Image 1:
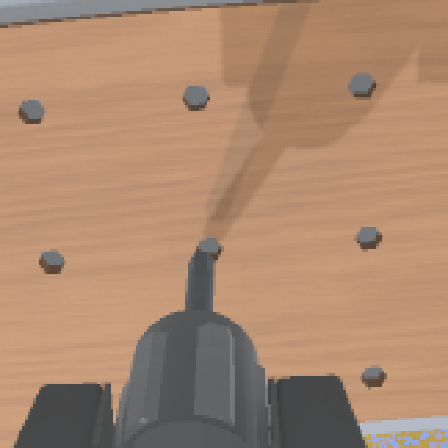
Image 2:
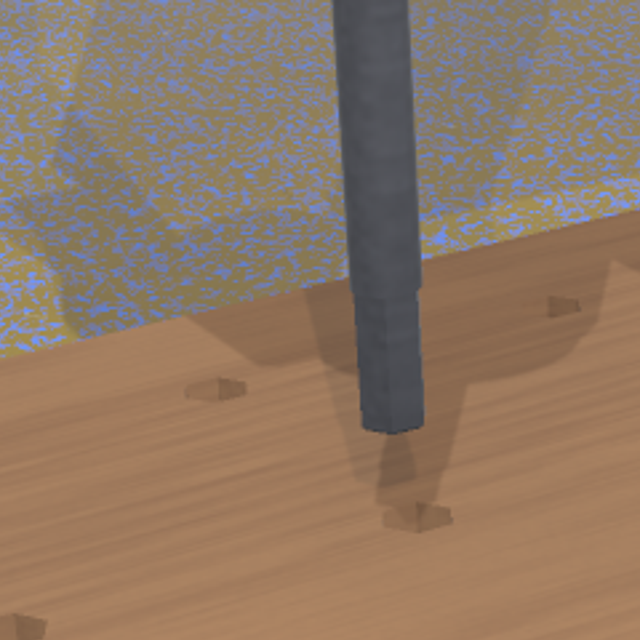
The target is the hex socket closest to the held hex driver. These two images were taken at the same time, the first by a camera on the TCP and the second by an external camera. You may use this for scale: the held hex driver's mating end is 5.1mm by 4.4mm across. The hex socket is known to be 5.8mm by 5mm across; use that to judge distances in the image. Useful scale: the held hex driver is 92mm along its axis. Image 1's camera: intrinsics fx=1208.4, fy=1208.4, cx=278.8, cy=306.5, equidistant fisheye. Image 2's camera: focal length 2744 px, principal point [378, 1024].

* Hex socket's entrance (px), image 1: [209, 249]
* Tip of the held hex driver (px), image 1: [201, 261]
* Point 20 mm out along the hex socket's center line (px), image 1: [208, 286]
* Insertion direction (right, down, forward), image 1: [-0.04, -0.39, 0.92]
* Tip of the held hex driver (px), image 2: [393, 423]
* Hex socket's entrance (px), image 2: [417, 517]
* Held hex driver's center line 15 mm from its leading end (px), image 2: [382, 214]
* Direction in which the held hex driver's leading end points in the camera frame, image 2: [0.06, 0.84, 0.54]
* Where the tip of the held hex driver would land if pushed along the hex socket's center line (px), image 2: [397, 520]
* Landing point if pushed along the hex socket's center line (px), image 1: [202, 248]
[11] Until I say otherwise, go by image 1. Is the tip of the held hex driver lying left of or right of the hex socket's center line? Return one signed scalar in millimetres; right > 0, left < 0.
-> -1
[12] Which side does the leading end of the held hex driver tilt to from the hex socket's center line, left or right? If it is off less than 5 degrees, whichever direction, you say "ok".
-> ok
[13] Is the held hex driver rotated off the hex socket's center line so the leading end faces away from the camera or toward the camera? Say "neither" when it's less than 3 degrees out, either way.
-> neither
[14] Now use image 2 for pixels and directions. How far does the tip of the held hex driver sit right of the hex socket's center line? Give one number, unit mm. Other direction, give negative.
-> -1
